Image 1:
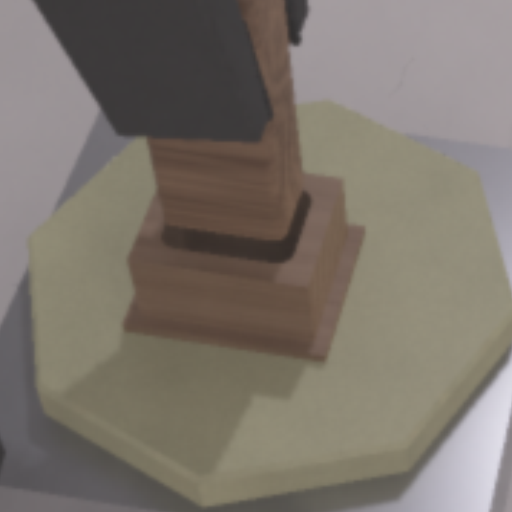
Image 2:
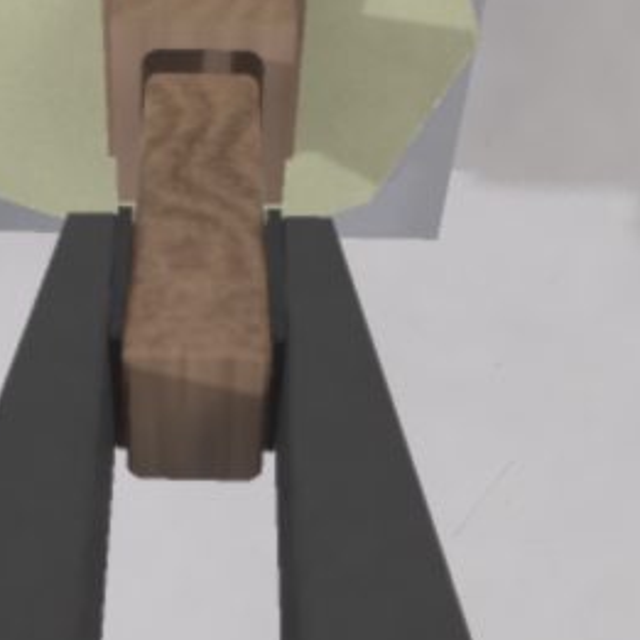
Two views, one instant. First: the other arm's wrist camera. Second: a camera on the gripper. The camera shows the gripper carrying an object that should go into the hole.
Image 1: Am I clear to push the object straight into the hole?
Yes. It's lined up and straight, so slide it straight in.
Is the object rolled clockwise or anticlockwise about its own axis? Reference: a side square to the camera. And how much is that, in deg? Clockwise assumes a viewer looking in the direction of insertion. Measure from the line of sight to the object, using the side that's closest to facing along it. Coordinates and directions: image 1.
Clockwise, 22°
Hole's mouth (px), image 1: (237, 218)
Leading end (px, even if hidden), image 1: (234, 202)
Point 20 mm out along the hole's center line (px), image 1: (219, 110)
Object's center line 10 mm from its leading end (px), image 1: (226, 149)
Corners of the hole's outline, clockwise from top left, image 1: (186, 172), (315, 191), (290, 266), (156, 245)
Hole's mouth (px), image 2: (201, 119)
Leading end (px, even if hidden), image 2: (201, 135)
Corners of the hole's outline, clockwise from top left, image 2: (140, 48), (265, 50), (257, 184), (142, 182)
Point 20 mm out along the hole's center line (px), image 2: (199, 234)
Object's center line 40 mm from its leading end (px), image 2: (195, 410)
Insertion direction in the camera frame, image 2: [0.03, -0.66, 0.75]
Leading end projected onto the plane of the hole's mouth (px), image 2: (201, 119)
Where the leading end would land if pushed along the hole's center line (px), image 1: (237, 218)
